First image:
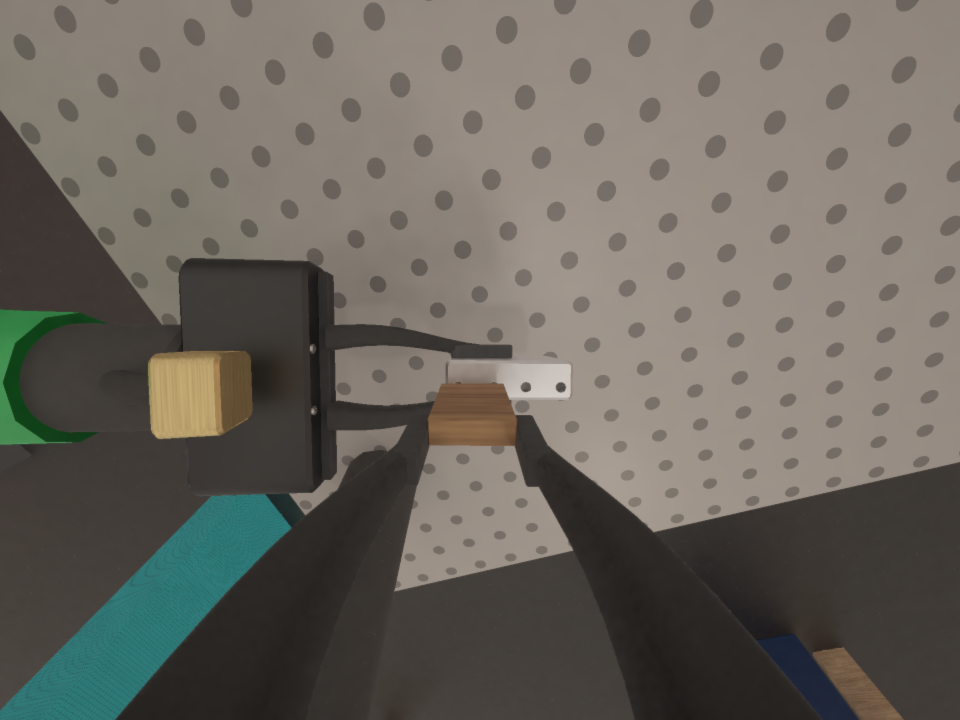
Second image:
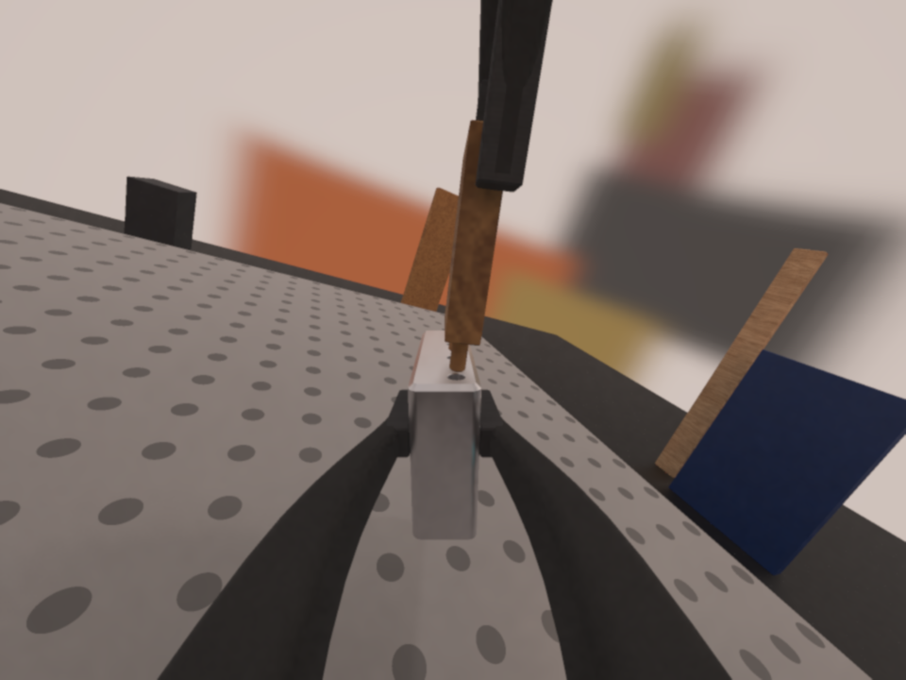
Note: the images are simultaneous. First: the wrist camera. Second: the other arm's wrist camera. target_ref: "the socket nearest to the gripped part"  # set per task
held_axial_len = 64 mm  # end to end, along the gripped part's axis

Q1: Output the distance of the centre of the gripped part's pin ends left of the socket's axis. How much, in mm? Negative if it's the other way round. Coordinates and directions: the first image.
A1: 2
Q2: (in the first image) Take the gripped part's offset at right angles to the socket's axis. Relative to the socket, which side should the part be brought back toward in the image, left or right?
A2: Right
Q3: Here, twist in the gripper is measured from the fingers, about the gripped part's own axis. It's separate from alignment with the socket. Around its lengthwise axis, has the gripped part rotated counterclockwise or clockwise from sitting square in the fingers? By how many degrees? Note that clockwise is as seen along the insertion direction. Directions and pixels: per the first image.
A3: 0°
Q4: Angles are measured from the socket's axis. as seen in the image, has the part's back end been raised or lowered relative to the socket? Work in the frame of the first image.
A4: it's been lowered.
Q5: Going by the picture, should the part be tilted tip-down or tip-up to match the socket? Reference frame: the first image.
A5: tip-down
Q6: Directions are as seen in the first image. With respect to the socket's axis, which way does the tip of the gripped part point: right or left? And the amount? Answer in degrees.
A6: 1° right
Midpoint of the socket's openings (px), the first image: (475, 386)
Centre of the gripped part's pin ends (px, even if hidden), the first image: (472, 387)
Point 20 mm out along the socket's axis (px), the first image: (476, 392)
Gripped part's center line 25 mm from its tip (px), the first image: (472, 401)
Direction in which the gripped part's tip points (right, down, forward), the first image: [0.01, -0.17, 0.99]
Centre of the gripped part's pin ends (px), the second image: (455, 359)
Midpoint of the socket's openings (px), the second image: (455, 366)
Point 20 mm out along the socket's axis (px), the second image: (456, 307)
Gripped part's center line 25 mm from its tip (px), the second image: (465, 283)
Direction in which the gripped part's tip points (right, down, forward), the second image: [-0.11, 0.96, 0.27]
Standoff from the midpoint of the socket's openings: 3 mm
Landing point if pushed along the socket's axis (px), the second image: (455, 367)
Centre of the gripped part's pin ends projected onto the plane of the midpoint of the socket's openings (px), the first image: (472, 387)
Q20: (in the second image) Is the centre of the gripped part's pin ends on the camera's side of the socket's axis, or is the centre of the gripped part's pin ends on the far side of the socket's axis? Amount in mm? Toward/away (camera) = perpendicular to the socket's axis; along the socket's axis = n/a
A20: 2 mm to the camera's side
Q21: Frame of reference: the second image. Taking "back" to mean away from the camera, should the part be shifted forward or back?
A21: back
